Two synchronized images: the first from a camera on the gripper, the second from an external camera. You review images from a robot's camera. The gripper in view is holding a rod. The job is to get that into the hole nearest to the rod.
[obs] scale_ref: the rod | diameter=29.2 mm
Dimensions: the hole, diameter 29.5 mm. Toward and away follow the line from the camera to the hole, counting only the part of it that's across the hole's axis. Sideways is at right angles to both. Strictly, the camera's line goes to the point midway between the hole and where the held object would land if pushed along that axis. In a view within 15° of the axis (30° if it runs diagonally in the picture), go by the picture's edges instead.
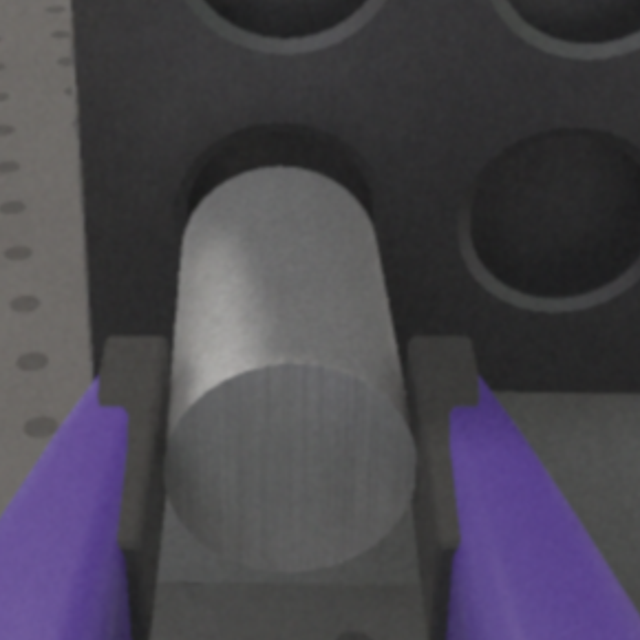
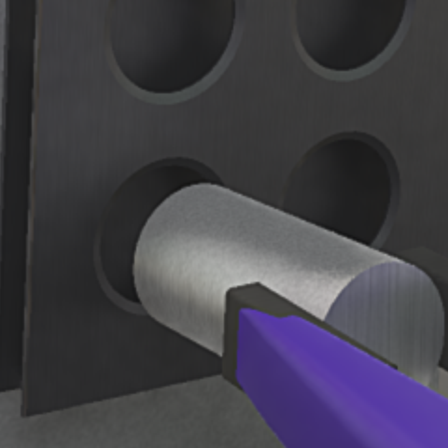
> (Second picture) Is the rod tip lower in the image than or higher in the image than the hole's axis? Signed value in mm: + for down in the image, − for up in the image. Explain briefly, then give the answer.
Tip at (195, 256), hole at (164, 236)
Gap along the axis ≈ 11.2 mm
Pushed straight in, it lands at (164, 237)
Its miss has a component of 0.6 px down in the image
Scale that way ≈ 4.96 px/mm
Offset = 0.6 / 4.96 = 0.1 mm
=> 0.1

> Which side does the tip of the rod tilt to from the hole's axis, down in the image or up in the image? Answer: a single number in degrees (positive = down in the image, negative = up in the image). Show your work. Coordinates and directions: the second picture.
Tip at (195, 256)
50 mm back along its center line: (365, 337)
If it were straight, that would be at (358, 357)
The difference has a component of 20.3 px up in the image
At about 5.82 px/mm, that's 20.3 / 5.82 = 3.5 mm
Its tail end leans asin(3.5 / 50) = 4° that way, so its tip points down in the image
=> 4
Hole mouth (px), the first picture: (280, 218)
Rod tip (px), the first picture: (279, 255)
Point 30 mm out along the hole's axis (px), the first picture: (279, 325)
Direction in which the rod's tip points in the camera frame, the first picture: [-0.03, -0.42, 0.90]
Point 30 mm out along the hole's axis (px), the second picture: (252, 290)
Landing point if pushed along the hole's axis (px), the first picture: (279, 219)

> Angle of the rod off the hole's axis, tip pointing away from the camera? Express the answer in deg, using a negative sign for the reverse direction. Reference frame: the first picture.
4

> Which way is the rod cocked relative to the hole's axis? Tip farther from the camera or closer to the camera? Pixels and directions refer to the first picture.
Farther
